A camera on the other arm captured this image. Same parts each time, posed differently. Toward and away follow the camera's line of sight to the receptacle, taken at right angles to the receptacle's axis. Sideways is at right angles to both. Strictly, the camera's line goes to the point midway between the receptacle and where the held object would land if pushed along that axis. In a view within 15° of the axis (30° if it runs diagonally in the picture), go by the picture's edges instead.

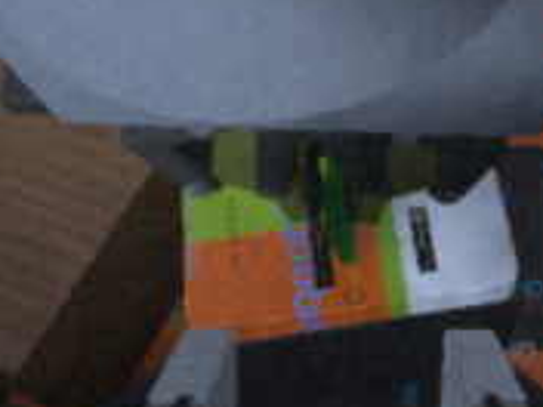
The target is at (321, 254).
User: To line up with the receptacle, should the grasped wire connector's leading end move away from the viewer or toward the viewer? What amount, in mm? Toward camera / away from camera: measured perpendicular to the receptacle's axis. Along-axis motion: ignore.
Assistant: 3 mm toward

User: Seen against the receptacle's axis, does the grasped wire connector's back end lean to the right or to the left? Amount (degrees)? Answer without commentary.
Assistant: 4° left

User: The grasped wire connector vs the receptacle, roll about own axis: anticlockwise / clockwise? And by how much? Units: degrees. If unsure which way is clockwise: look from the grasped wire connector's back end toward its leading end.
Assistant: 8° clockwise

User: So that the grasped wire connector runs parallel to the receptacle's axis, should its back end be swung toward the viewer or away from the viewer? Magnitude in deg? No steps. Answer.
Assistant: 6° away
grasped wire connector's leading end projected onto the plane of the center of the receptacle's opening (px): (349, 237)
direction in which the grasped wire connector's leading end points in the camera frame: [0.06, 0.36, 0.93]

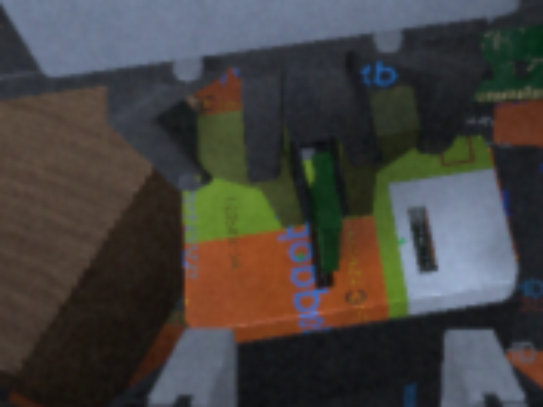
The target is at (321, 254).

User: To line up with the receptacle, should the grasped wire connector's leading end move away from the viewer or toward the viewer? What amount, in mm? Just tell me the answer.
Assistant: 1 mm toward

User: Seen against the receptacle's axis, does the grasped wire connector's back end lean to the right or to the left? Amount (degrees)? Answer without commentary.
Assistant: 6° right

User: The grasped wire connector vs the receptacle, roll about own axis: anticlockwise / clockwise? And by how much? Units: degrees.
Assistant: 0°

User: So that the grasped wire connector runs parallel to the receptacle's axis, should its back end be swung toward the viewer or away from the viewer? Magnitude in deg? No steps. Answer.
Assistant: 1° toward
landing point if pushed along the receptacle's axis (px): (328, 247)
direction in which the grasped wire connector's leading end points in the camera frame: [-0.08, 0.49, 0.87]

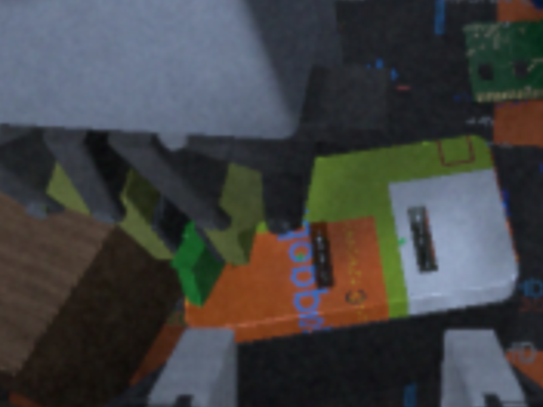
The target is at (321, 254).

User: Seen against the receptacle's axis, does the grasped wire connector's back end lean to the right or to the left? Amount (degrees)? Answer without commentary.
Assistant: 7° right

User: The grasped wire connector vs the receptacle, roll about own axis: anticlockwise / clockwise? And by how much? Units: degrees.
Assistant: 30° clockwise
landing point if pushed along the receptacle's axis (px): (212, 275)
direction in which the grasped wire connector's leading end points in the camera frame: [-0.11, 0.47, 0.87]

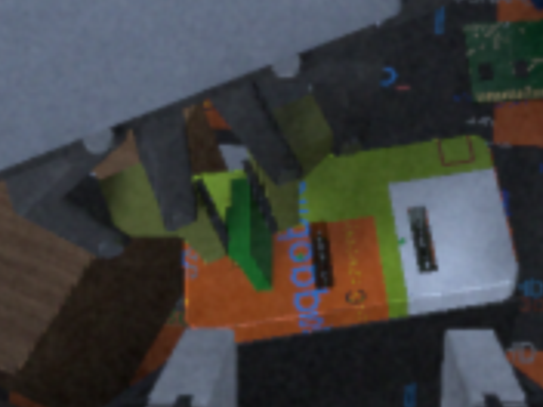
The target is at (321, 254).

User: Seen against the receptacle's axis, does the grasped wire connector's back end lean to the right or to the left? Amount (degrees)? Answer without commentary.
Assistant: 4° left

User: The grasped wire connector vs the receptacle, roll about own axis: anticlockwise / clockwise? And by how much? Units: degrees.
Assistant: 4° clockwise
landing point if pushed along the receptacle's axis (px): (265, 259)
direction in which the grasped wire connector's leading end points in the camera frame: [0.09, 0.45, 0.89]

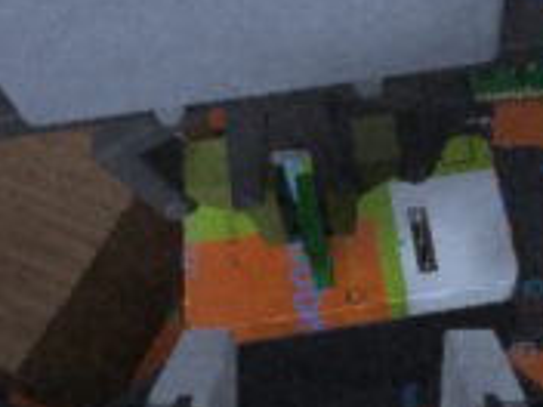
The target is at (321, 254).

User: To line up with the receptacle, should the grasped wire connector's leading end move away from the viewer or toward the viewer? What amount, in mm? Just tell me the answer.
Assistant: 0 mm

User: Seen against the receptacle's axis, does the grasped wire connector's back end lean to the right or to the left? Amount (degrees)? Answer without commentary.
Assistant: 0°

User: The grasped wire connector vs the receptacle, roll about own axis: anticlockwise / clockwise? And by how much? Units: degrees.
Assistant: 0°

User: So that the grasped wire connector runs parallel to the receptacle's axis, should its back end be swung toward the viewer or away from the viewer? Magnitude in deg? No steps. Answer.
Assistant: 0°
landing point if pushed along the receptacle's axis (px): (321, 254)
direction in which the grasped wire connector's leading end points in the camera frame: [0.02, 0.46, 0.89]

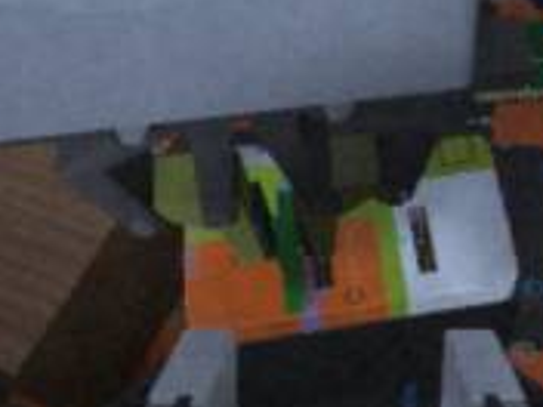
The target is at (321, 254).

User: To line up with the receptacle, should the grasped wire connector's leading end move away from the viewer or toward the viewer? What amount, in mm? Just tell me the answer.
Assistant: 7 mm away

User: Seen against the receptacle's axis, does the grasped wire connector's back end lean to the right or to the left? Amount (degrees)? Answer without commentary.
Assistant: 7° right

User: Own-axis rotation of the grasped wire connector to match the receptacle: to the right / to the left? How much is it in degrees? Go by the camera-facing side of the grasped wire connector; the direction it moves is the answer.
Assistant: 2° right

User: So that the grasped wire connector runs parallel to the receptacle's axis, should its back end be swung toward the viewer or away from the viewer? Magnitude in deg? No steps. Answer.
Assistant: 9° toward
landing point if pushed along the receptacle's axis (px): (295, 286)
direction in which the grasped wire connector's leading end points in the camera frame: [-0.06, 0.61, 0.79]
